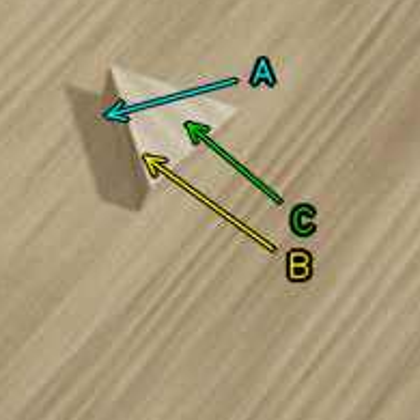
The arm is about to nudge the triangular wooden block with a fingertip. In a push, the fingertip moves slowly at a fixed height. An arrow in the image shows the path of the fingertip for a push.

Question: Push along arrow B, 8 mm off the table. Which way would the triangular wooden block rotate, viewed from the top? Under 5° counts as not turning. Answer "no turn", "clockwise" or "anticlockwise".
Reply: clockwise
